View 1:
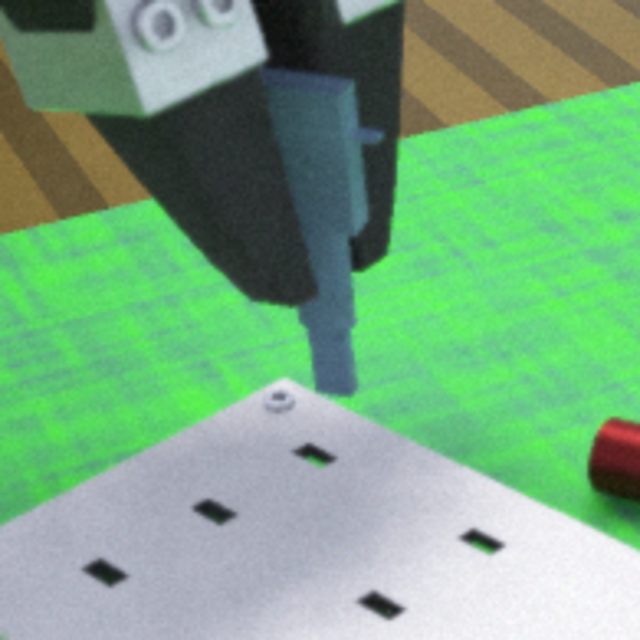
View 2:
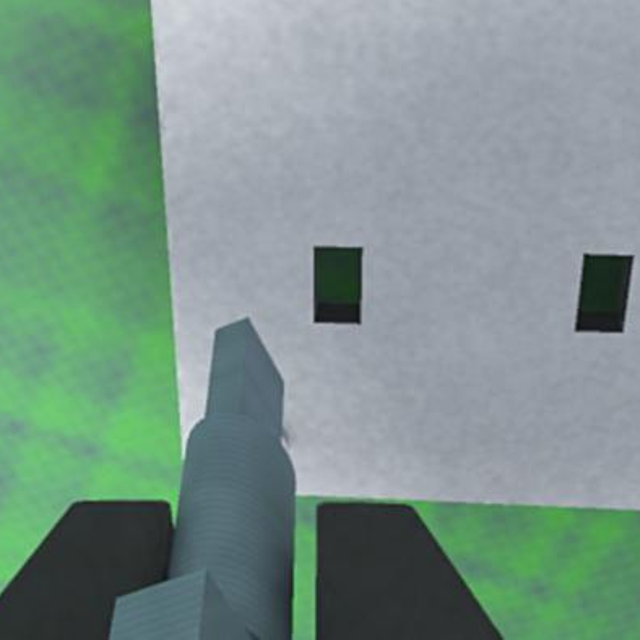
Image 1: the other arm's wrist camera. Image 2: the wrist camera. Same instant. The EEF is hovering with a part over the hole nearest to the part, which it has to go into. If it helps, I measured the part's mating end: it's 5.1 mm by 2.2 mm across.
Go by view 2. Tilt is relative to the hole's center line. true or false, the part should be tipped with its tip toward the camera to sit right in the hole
true
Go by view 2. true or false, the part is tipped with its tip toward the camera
false
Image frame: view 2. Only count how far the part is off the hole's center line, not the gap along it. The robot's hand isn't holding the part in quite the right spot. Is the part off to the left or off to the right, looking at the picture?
It's off to the left.
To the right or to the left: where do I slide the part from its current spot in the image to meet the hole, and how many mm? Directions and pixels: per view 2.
To the right, 4.9 mm
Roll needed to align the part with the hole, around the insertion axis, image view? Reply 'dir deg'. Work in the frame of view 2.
cw 24.3
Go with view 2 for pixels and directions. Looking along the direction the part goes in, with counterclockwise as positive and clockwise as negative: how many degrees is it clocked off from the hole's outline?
24.3°
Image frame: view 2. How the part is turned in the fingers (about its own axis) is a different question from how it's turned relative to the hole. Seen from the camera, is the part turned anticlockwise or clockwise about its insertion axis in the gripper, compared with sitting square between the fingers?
Anticlockwise
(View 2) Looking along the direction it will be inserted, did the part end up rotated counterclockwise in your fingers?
Yes
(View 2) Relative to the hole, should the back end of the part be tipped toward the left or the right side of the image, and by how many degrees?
Toward the left side, 2.6 degrees
